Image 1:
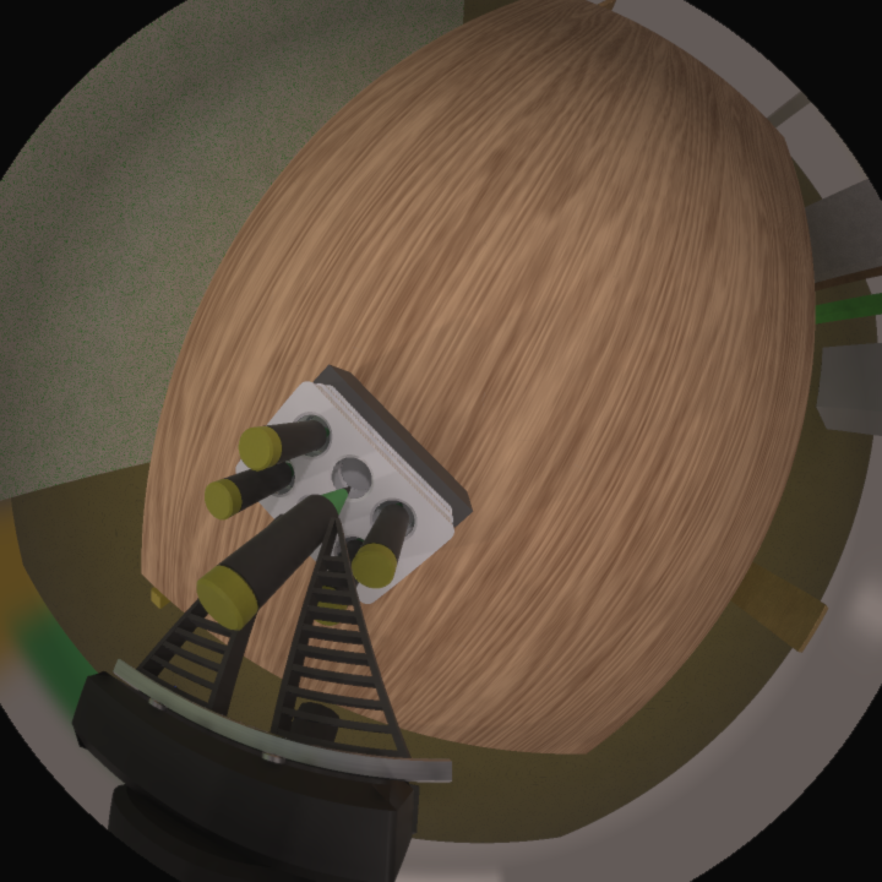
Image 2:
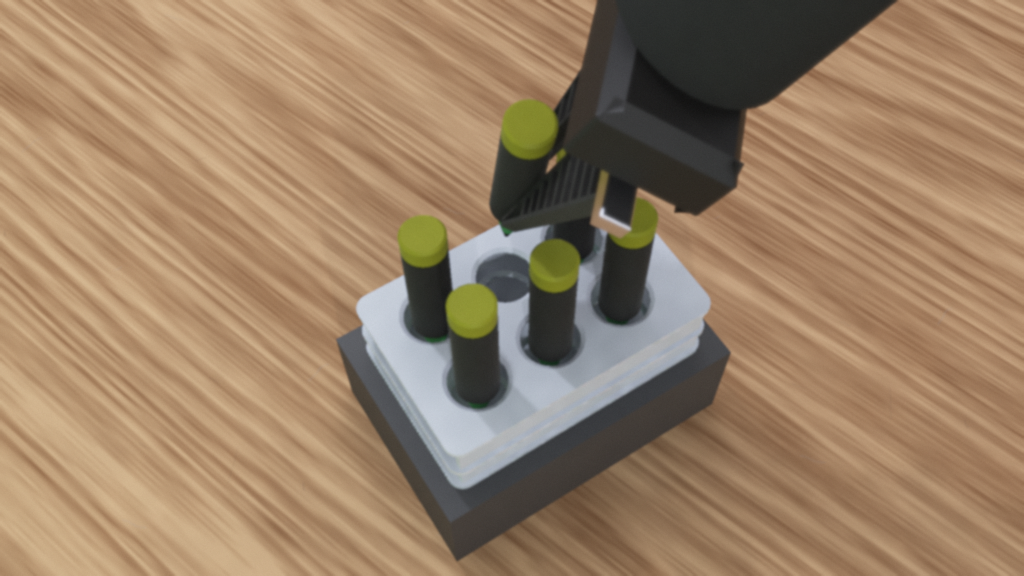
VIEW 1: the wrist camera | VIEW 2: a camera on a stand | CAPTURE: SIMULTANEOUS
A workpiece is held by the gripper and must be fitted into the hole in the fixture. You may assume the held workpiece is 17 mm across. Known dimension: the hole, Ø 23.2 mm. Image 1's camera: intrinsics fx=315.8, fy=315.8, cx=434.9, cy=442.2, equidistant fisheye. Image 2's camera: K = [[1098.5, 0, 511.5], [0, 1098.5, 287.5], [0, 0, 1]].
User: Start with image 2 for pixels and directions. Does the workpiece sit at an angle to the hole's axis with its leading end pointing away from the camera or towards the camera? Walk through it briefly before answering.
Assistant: Leading end at (506, 235)
50 mm back along its center line: (518, 177)
If it were straight, that would be at (504, 154)
The difference has a component of 22.0 px towards the camera
At about 2.4 px/mm, that's 22.0 / 2.4 = 9.2 mm
Its tail end leans asin(9.2 / 50) = 11° that way, so its leading end points away from the camera
=> away
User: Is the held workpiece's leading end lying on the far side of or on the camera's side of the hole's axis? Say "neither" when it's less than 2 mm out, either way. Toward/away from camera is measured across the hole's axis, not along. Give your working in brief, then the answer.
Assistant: Image 2: leading end at (506, 235), hole at (504, 275)
Image 1: leading end at (349, 488), hole at (350, 478)
Let g be the gap along the axis, d the offset away from image 2's camera, and s the offset to the right in image 2
s ≈ 0.9 mm
In image 2 it looks 15.3 mm out along the axis: 0.52 g + 0.86 d = 15.3
In image 1 it looks 3.2 mm out along the axis: 0.36 g - 0.85 d + 0.39 s = 3.2
Solving: g = 20.6 mm, d = 5.4 mm
=> far side
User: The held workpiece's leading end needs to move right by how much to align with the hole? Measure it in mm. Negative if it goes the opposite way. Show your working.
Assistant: Leading end at (506, 235), hole at (504, 275)
Gap along the axis ≈ 20.8 mm
Pushed straight in, it lands at (506, 264)
Its miss has a component of 2.2 px right
Scale that way ≈ 2.55 px/mm
Offset = 2.2 / 2.55 = 0.9 mm
=> -0.9
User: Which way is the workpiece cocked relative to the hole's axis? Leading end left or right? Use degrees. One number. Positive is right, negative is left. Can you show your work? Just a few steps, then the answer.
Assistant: Leading end at (506, 235)
50 mm back along its center line: (518, 177)
If it were straight, that would be at (504, 154)
The difference has a component of 13.3 px right
At about 2.97 px/mm, that's 13.3 / 2.97 = 4.5 mm
Its tail end leans asin(4.5 / 50) = 5° that way, so its leading end points left
=> -5
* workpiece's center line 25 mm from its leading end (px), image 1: (324, 510)
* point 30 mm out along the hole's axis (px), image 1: (332, 493)
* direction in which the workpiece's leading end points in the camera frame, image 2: [-0.09, 0.34, 0.94]
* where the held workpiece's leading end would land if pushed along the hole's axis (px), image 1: (360, 478)
